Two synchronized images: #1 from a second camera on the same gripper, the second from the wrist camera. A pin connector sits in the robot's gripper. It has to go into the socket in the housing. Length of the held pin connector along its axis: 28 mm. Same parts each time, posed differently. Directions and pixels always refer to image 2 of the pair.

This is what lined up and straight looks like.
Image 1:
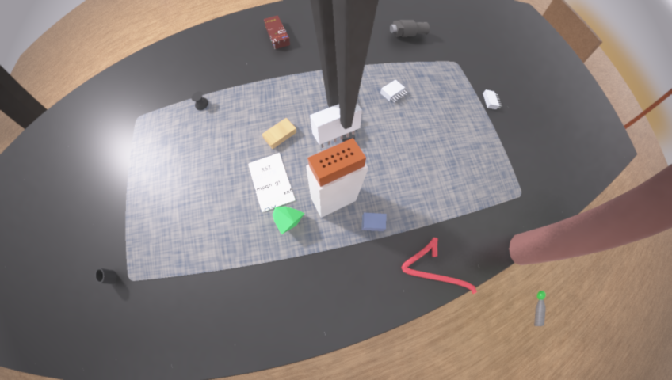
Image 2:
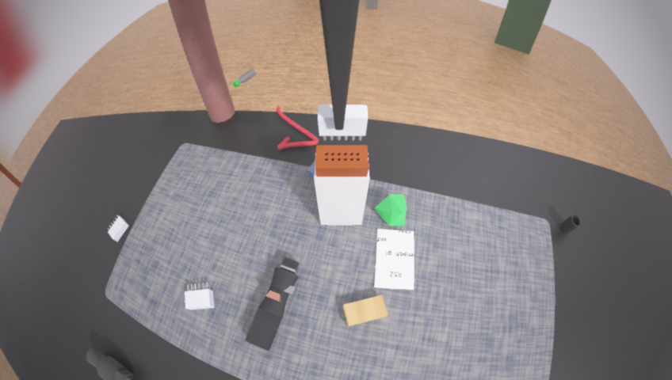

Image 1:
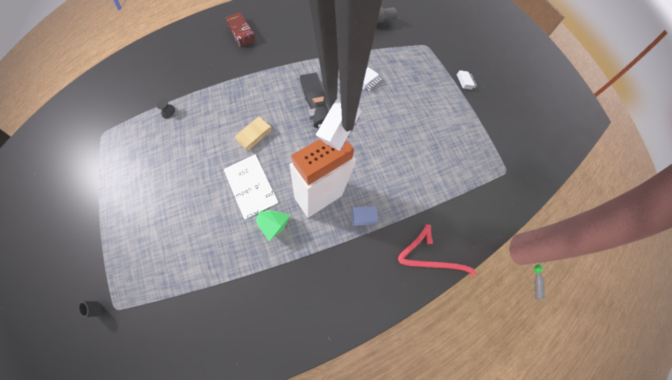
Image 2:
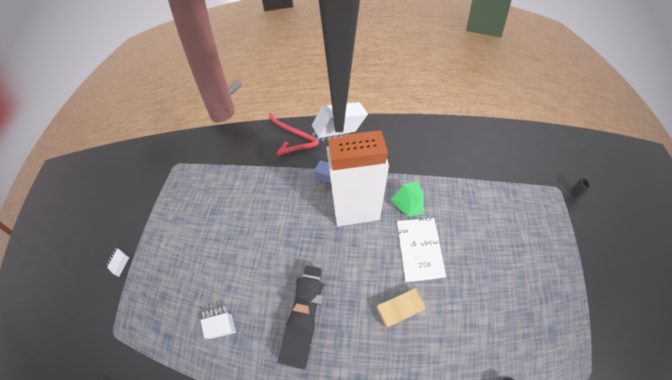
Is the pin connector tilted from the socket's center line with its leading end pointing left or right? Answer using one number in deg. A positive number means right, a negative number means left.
-26

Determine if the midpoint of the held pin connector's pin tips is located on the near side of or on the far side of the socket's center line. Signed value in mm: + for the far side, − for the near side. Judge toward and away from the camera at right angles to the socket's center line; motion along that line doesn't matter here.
0

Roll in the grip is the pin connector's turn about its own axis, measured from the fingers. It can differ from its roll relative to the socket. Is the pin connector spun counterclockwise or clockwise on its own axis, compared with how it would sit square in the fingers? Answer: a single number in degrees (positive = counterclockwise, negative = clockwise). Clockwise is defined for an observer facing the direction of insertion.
28

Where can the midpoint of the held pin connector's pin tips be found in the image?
[329, 135]

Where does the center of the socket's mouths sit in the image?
[357, 144]

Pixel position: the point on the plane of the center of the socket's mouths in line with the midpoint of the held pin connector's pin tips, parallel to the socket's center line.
[330, 145]

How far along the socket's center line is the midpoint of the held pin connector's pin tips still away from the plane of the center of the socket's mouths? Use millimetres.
12 mm

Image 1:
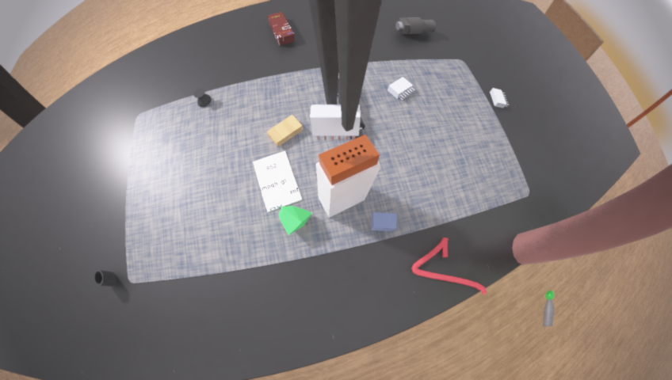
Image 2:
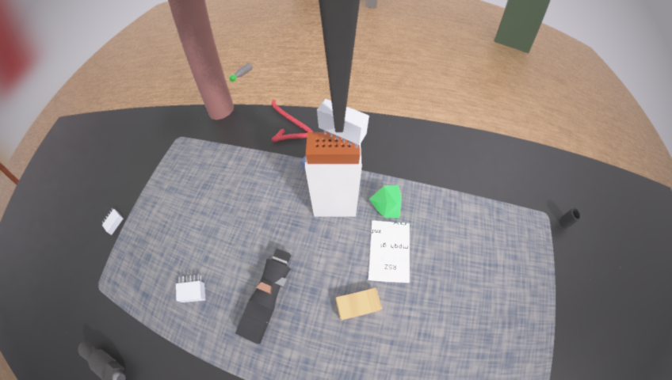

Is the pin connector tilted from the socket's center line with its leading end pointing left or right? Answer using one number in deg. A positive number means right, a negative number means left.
0

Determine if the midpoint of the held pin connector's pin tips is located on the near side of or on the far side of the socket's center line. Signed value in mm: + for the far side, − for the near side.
-8

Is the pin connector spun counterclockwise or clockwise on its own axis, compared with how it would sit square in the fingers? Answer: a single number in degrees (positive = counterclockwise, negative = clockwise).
-28

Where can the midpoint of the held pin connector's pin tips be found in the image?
[342, 137]

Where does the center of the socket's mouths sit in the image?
[333, 142]

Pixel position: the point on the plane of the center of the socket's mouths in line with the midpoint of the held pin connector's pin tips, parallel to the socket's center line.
[342, 151]

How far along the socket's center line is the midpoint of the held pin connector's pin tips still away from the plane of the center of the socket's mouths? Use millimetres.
18 mm

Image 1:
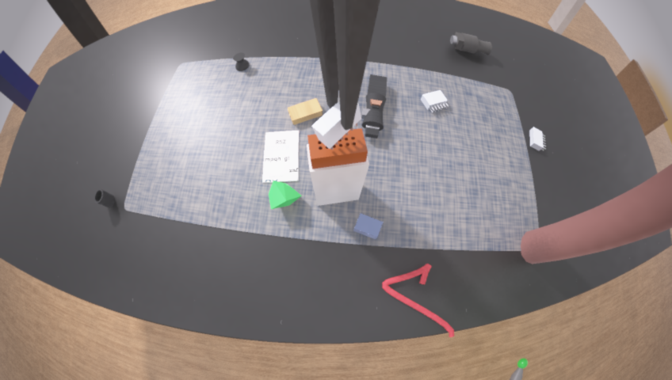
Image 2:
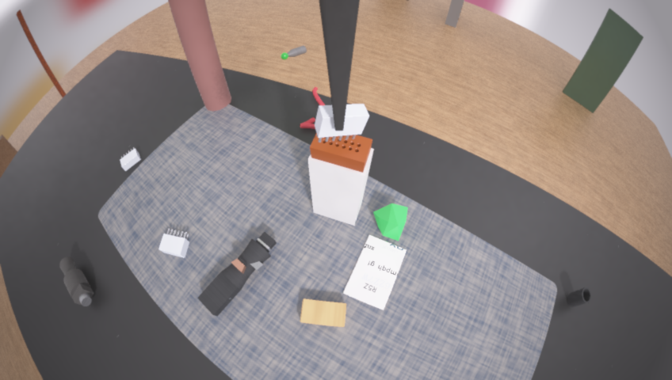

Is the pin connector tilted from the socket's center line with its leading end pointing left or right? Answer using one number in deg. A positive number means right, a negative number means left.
-13

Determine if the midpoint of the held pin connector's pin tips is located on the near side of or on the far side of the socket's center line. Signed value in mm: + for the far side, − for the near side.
0

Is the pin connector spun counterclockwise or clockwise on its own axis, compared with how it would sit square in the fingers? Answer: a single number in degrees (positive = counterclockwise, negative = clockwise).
16

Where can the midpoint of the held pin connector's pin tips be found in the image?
[335, 137]

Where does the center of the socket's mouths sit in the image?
[341, 143]

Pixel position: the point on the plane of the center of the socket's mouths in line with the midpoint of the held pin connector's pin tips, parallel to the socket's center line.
[335, 143]

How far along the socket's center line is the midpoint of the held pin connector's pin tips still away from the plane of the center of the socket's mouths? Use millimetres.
8 mm

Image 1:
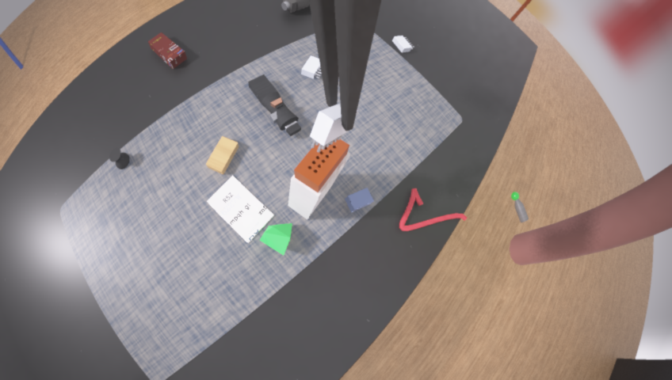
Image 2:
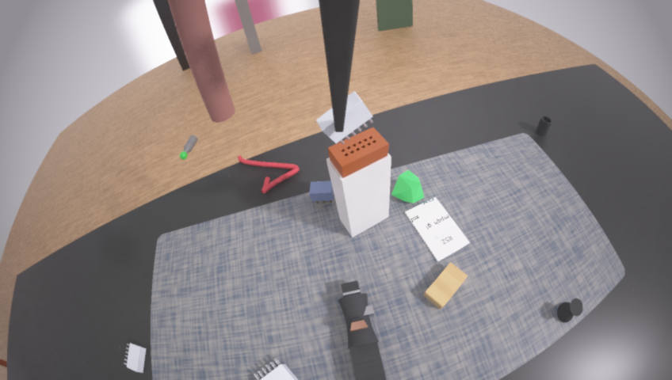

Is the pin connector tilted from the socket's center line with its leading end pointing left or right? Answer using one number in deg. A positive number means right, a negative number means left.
23

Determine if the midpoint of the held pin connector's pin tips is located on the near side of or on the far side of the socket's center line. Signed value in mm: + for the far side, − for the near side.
-1

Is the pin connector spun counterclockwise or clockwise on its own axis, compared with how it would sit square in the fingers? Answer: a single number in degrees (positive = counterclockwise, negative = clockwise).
24

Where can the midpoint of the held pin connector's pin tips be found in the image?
[355, 130]

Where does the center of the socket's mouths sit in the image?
[358, 145]

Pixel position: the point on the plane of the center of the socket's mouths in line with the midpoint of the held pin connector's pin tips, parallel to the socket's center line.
[356, 146]

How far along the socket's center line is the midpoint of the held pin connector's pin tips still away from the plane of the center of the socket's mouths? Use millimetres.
18 mm
